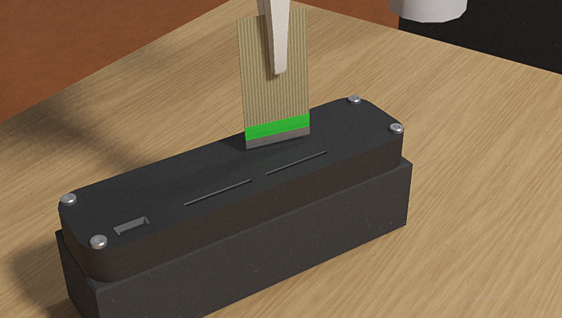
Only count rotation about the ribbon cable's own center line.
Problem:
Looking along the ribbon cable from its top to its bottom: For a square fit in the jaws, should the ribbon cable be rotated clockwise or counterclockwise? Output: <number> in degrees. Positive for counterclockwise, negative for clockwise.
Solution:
7
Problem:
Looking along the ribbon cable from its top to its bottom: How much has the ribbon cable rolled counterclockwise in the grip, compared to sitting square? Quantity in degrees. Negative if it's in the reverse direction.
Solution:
-7
